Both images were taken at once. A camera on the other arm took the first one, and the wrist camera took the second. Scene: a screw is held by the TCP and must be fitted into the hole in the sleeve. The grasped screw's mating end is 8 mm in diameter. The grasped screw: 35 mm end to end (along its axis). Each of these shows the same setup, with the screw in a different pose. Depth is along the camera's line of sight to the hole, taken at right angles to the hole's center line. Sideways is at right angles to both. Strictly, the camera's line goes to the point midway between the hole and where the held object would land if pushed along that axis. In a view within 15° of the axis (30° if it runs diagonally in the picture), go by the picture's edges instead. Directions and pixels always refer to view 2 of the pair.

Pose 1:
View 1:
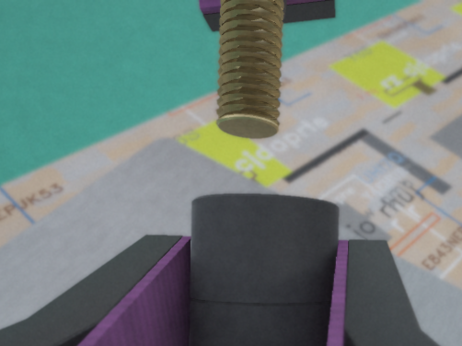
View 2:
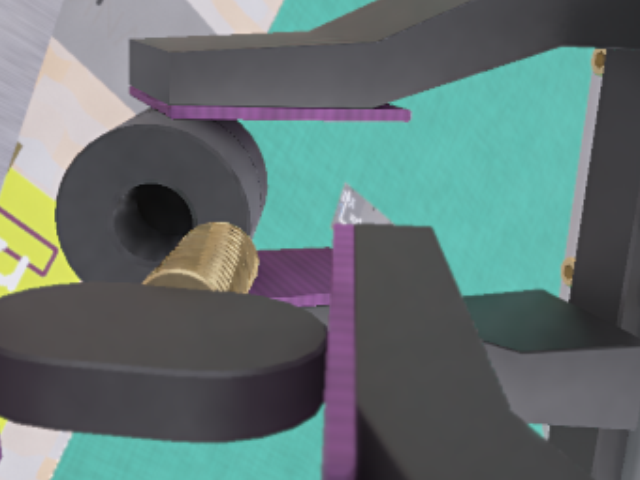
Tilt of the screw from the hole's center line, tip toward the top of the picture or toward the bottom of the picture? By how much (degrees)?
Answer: 0 degrees
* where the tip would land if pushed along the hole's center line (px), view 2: [229, 239]

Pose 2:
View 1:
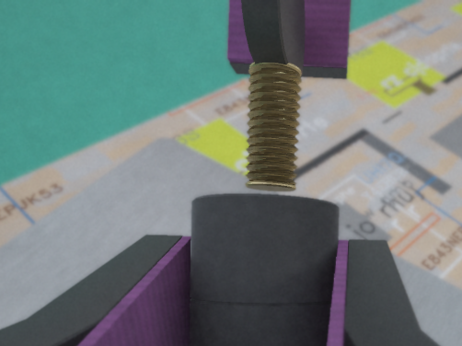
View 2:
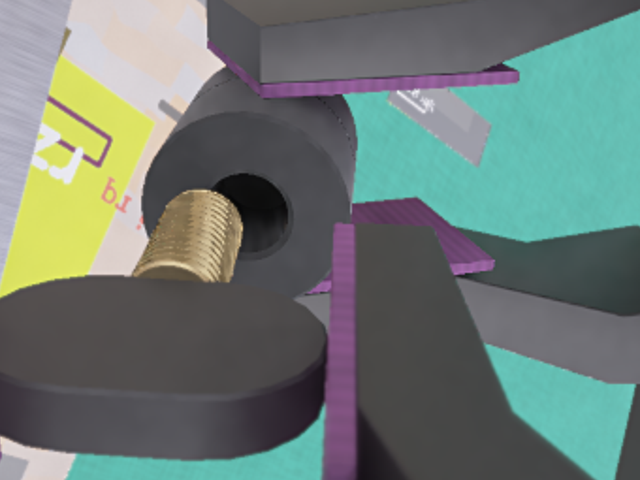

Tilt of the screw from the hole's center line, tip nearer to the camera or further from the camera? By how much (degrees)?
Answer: further, 2 degrees
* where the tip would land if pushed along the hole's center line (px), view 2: [207, 216]

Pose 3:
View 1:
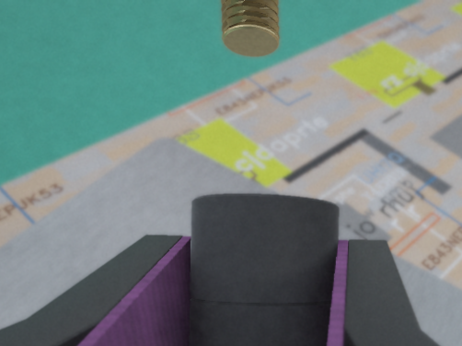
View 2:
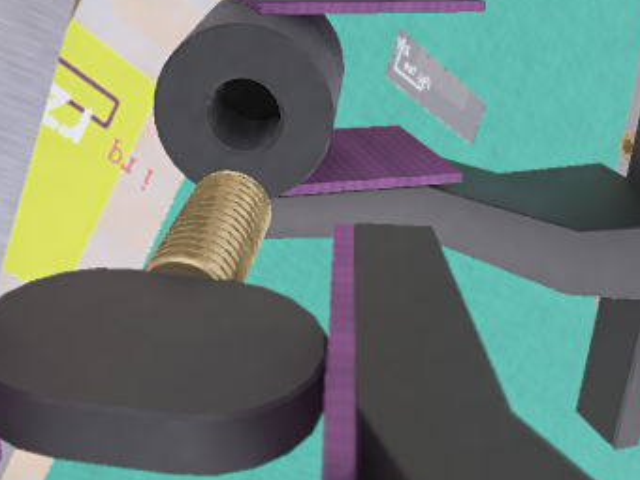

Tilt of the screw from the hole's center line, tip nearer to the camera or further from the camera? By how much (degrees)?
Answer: nearer, 5 degrees
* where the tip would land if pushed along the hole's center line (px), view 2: [260, 137]

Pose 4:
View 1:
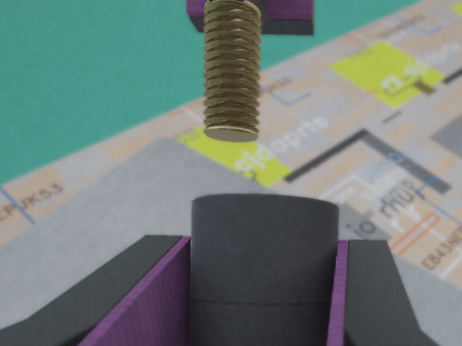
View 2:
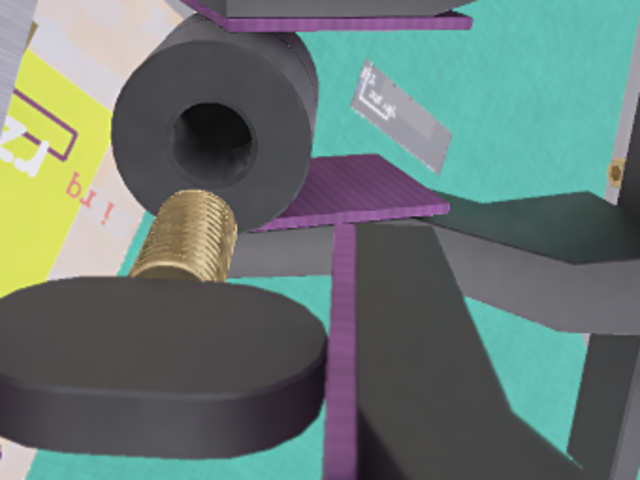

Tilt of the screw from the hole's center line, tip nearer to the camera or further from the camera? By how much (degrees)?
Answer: further, 1 degree
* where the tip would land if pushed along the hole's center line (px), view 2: [209, 194]
